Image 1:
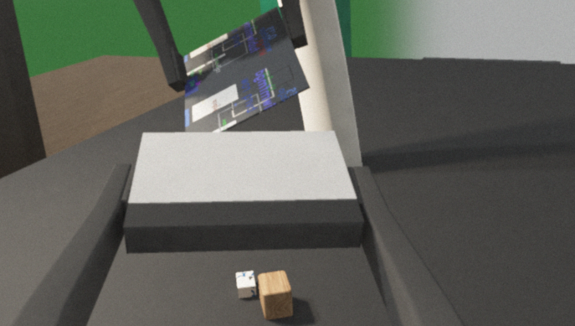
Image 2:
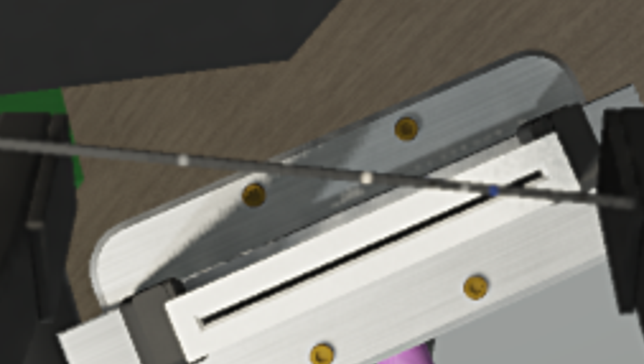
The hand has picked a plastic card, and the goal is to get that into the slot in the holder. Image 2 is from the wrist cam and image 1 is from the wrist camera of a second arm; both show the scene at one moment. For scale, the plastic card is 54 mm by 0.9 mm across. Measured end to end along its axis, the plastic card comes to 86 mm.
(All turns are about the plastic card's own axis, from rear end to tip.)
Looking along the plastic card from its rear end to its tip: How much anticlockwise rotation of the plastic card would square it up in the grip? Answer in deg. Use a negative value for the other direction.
6

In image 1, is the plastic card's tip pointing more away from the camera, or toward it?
toward

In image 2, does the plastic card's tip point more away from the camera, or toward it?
away
